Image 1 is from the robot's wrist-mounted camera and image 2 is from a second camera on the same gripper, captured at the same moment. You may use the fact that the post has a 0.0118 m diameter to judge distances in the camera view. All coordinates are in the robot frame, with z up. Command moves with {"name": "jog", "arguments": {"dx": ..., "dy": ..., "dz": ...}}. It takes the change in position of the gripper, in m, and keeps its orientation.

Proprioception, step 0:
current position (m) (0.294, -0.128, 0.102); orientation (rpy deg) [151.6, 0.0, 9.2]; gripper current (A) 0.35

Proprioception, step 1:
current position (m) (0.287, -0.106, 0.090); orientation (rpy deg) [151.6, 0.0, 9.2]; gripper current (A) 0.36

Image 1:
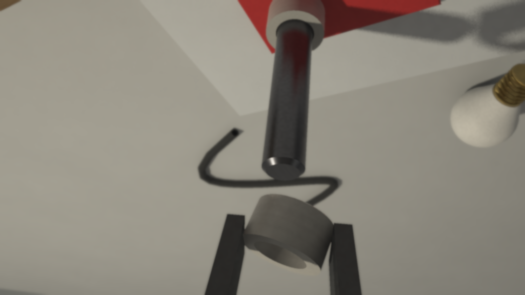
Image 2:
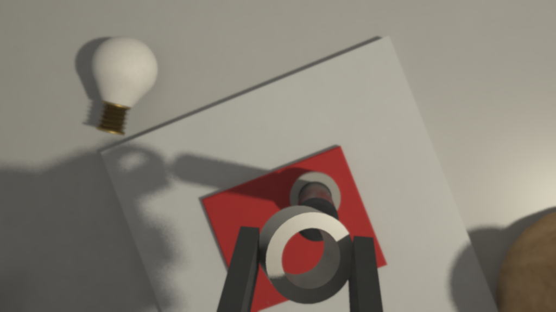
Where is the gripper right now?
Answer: (0.287, -0.106, 0.090)
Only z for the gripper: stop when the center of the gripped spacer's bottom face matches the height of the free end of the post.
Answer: {"name": "jog", "arguments": {"dx": 0.000, "dy": 0.000, "dz": -0.014}}
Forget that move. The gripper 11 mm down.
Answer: {"name": "jog", "arguments": {"dx": 0.000, "dy": 0.000, "dz": -0.011}}
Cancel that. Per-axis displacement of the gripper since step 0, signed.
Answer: (-0.007, 0.022, -0.012)
